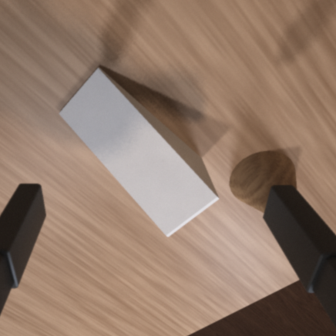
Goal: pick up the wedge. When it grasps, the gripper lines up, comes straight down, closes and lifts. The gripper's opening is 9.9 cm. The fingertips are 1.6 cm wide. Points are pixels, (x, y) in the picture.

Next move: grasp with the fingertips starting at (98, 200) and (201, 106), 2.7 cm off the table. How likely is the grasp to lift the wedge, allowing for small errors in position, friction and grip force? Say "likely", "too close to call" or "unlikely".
likely
